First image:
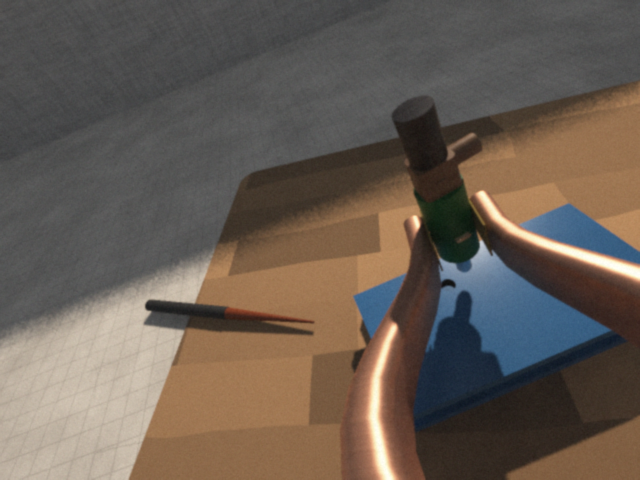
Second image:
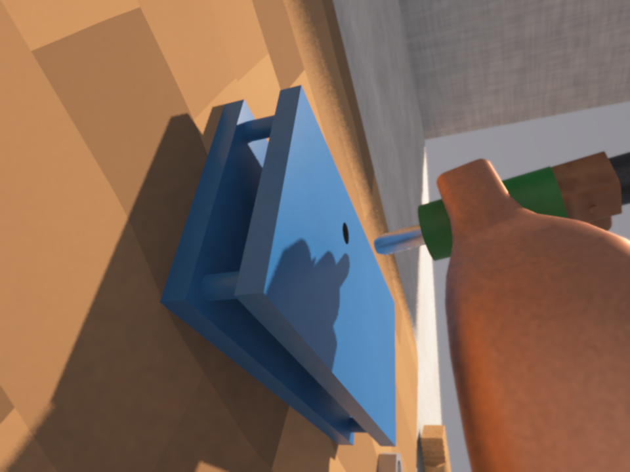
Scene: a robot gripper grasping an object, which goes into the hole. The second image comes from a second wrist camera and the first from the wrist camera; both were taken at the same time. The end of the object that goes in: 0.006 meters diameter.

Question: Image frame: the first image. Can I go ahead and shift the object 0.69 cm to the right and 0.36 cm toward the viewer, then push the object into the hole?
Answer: Not yet. That move goes the wrong way. Tilt the object's tail end 10° to the right, pivoting on its leading end. Shift the object 0.69 cm to the left and 0.36 cm toward the viewer. Then slide it straight in.
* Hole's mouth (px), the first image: (448, 284)
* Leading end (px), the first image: (465, 268)
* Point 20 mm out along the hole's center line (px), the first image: (446, 255)
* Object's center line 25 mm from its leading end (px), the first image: (452, 230)
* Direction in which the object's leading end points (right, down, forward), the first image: [0.45, 0.63, 0.63]
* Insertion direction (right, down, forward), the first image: [0.29, 0.67, 0.69]
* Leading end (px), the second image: (376, 246)
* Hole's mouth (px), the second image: (345, 233)
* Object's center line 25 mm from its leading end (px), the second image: (464, 222)
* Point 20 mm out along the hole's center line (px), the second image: (418, 224)
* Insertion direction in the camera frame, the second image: [-0.94, 0.12, 0.33]
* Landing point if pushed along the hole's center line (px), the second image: (353, 249)
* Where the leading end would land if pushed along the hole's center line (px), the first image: (465, 278)
